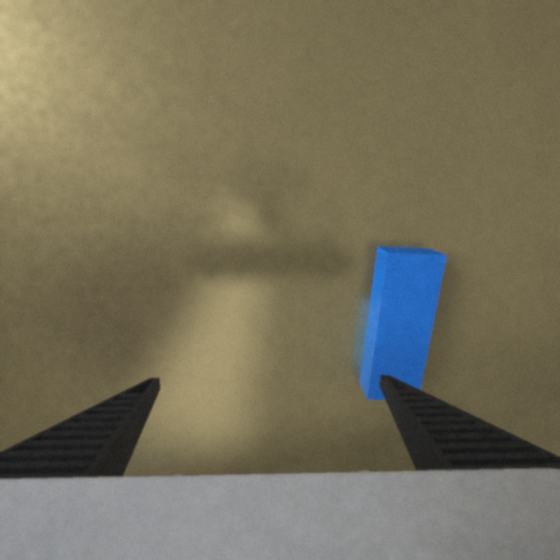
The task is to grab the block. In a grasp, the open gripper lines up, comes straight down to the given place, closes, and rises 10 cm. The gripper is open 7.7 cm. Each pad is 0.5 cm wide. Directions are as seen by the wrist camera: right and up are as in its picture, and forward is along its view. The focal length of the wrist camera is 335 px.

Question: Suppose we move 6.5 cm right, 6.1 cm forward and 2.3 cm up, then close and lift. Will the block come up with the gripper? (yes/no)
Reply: yes
